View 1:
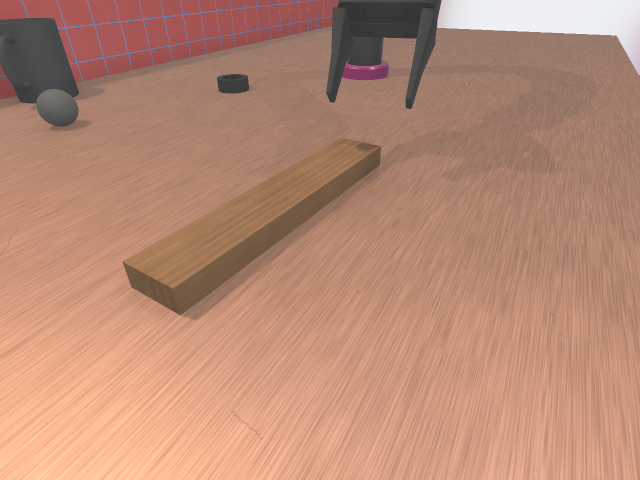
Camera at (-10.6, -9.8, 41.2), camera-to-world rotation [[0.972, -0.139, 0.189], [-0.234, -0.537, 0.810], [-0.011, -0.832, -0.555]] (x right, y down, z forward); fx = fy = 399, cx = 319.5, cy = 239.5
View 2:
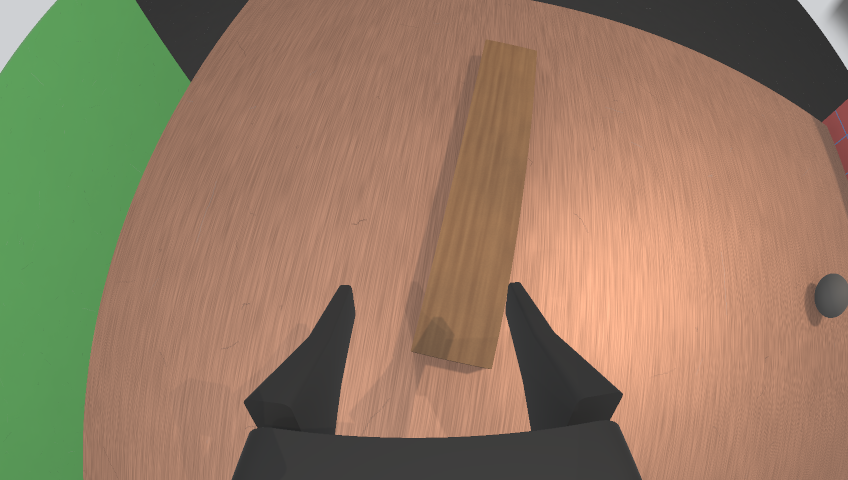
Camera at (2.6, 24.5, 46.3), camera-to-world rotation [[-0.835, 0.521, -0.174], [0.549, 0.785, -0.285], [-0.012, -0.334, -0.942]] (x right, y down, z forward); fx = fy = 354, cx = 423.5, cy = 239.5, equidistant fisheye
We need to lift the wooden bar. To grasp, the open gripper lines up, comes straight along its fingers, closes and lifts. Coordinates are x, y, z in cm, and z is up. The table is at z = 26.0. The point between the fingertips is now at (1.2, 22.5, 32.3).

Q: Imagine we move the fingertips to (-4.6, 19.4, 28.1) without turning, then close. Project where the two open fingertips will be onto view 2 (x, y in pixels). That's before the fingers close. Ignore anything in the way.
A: (431, 211) and (537, 210)

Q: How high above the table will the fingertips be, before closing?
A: 2.1 cm

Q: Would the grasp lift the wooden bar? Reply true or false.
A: true
